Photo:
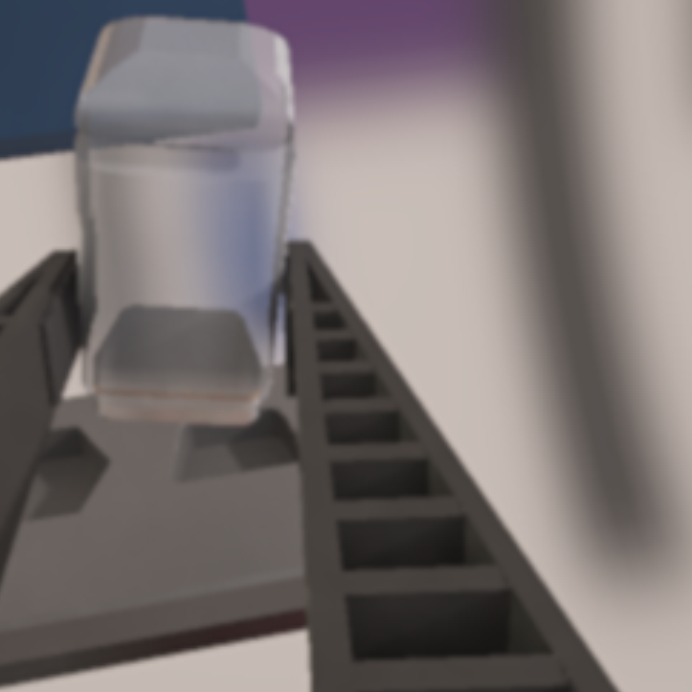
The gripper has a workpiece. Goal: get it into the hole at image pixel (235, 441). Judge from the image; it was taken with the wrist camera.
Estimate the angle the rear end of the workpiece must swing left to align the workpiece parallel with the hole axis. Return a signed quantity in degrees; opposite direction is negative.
7.2
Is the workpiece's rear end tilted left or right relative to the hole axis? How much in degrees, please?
Right, 7.2°
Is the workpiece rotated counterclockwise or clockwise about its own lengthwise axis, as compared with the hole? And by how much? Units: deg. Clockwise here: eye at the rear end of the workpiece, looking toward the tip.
Clockwise, 9.5°
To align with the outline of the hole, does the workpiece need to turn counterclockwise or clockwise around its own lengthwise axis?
Counterclockwise
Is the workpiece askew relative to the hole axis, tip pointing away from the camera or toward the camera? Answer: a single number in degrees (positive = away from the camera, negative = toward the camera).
-0.7
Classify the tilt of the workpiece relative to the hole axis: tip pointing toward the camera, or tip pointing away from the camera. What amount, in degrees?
Toward, 0.7°
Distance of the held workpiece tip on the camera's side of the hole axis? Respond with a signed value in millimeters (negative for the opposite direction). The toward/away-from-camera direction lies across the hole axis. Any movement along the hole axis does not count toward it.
15.7
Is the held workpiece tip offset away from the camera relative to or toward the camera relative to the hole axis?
Toward
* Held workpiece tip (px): [178, 391]
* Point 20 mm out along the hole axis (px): [229, 367]
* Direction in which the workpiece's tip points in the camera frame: [-0.08, 0.83, 0.55]
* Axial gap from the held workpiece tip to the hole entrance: 31.0 mm
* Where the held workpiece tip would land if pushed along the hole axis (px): [194, 512]
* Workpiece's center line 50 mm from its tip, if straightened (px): [142, 127]
